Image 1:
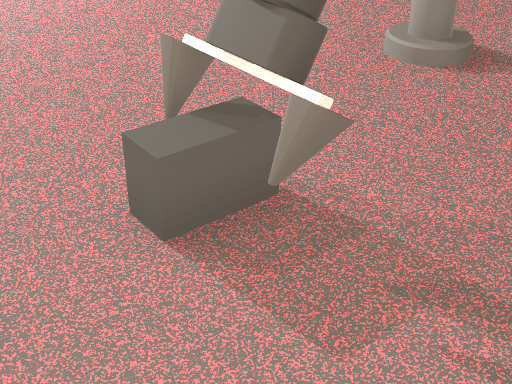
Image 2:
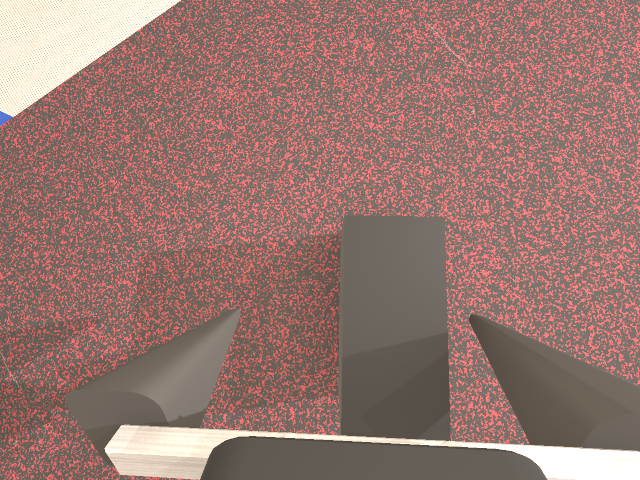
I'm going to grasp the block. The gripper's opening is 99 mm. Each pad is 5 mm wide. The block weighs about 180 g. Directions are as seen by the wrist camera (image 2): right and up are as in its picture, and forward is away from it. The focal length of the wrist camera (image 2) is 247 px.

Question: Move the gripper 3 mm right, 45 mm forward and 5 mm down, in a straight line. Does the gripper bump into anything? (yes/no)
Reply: yes

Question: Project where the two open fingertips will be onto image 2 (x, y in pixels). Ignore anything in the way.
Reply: [267, 299] and [428, 302]

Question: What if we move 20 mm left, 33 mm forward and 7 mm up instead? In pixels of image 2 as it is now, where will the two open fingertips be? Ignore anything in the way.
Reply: [224, 283] and [397, 286]

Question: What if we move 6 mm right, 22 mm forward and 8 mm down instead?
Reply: [264, 314] and [455, 319]

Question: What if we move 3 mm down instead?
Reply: [240, 320] and [469, 325]

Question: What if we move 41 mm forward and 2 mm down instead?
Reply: [261, 296] and [427, 299]

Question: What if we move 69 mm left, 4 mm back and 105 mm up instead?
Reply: [78, 71] and [306, 62]

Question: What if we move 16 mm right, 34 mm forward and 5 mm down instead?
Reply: [286, 303] and [461, 307]
